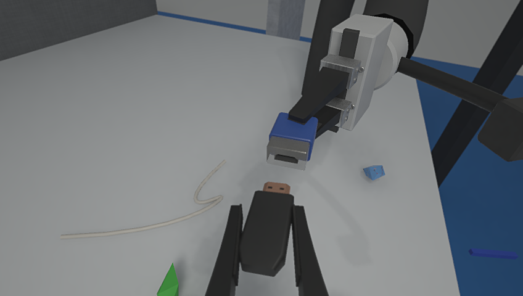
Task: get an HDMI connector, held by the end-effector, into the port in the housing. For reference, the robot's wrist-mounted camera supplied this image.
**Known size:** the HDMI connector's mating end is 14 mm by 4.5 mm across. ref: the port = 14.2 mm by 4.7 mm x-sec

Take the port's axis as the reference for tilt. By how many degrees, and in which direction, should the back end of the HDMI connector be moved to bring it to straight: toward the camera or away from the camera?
2°, away from the camera
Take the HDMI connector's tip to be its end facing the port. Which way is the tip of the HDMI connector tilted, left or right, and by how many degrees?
Left, 4 degrees
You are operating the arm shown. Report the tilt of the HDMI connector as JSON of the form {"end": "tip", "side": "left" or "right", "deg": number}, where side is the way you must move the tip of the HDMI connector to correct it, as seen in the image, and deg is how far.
{"end": "tip", "side": "right", "deg": 4}
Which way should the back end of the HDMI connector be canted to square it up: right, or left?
It should be canted left.
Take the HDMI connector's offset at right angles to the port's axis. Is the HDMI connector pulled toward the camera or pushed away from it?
pushed
